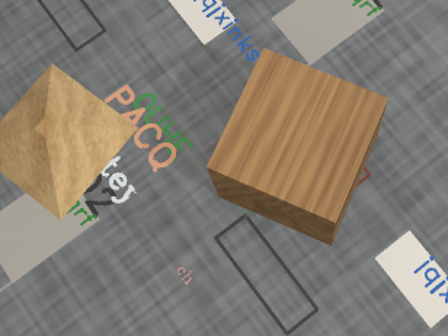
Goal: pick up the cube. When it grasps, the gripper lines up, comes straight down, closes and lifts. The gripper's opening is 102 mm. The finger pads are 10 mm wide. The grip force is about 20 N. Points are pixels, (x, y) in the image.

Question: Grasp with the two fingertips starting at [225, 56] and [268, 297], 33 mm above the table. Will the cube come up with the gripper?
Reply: No.
